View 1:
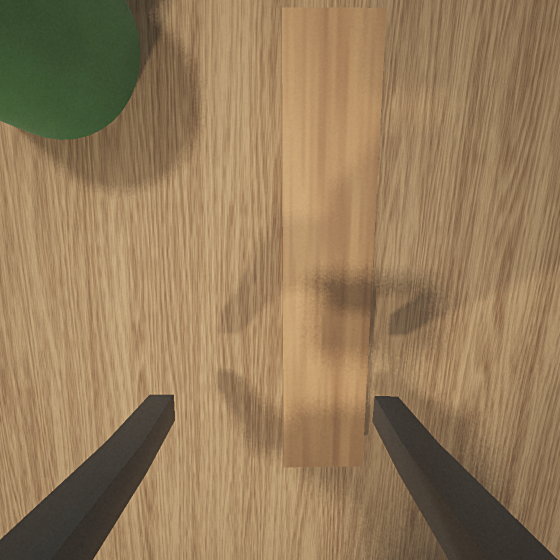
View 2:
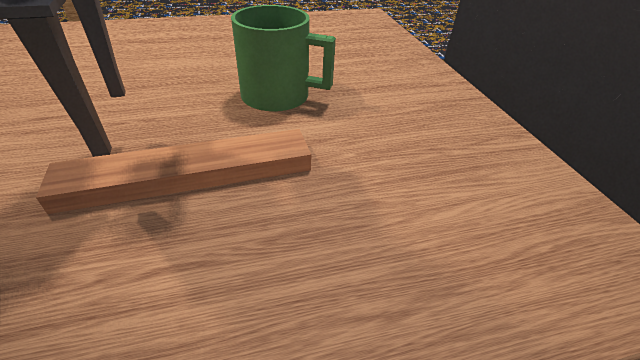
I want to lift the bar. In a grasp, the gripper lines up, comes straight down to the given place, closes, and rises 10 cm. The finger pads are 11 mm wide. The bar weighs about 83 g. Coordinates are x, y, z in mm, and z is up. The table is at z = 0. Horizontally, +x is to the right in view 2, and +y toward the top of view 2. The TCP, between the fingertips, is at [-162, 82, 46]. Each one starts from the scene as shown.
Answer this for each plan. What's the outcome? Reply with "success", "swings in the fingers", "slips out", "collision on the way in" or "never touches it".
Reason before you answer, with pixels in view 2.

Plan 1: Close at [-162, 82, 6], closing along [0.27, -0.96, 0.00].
Open fingertips: [132, 136] and [122, 189]
Their height above the table: 6 mm
Way in: a finger hits the bar at [124, 184].
Answer: collision on the way in

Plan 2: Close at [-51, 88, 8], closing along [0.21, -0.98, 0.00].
Open fingertips: [257, 134] and [265, 187]
Their height above the table: 8 mm
Way in: clear.
The fingers overlap it by 9 mm from their tips.
Width at the pads: 40 mm
Once gripped, the pads press on it head-on.
Weight: about 83 g
Center of mass: [187, 166], 61 mm horizontally from the middle of where it's gripped
The pads can hold that.
Answer: success

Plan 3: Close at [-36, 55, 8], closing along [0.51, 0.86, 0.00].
Open fingertips: [244, 213] and [299, 159]
Their height above the table: 8 mm
Way in: a finger hits the bar at [300, 144].
Answer: collision on the way in

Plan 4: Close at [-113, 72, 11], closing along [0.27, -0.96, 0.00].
Open fingertips: [182, 139] and [182, 195]
Their height above the table: 11 mm
Way in: clear.
The fingers overlap it by 6 mm from their tips.
Width at the pads: 39 mm
Once gripped, the pads press on it head-on.
Weight: about 83 g
Center of mass: [187, 166], 3 mm horizontally from the middle of where it's gripped
The pads can hold that.
Answer: success

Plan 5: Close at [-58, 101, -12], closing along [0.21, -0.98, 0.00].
Open fingertips: [253, 142] and [260, 192]
Their height above the table: -12 mm
Way in: a finger hits the table at [265, 182].
Answer: collision on the way in

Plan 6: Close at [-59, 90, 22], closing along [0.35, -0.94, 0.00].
Open fingertips: [241, 120] and [260, 170]
Their height above the table: 22 mm
Way in: clear.
Between the pads: nothing. They close 4 mm short of it.
Answer: never touches it
